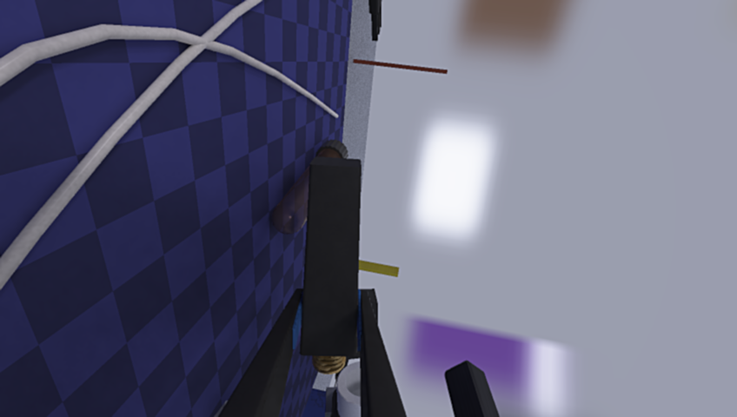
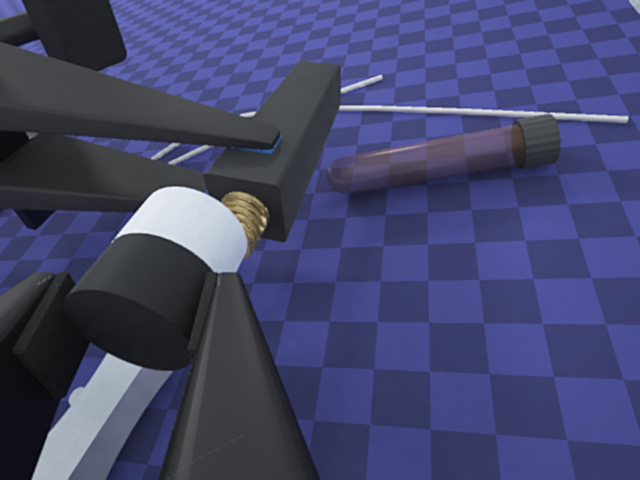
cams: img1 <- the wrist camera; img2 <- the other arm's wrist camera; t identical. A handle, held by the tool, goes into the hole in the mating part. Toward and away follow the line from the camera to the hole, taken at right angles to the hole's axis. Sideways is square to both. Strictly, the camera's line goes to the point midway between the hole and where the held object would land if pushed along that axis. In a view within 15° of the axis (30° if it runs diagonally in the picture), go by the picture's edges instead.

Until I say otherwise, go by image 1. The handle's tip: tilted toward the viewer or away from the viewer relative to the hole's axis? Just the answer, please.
toward

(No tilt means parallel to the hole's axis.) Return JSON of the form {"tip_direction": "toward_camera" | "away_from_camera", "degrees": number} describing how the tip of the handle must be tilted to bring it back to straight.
{"tip_direction": "away_from_camera", "degrees": 3}

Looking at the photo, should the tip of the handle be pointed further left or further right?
It should be pointed further right.

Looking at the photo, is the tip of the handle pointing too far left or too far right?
It's pointing too far left.

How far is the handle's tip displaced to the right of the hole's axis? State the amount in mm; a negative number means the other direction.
-16

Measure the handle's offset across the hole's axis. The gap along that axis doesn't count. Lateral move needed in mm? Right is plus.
16 mm
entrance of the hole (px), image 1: (363, 381)
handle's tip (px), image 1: (328, 362)
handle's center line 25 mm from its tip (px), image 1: (330, 317)
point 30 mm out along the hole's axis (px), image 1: (362, 332)
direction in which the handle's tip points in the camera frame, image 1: [-0.07, 0.95, 0.30]
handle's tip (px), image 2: (226, 243)
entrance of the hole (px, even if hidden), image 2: (196, 229)
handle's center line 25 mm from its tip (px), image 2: (258, 188)
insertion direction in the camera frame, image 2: [-0.22, 0.68, -0.70]
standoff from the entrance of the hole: 12 mm
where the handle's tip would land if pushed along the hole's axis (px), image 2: (209, 274)
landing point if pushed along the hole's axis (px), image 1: (329, 382)

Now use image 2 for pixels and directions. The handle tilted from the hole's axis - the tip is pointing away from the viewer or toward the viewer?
away
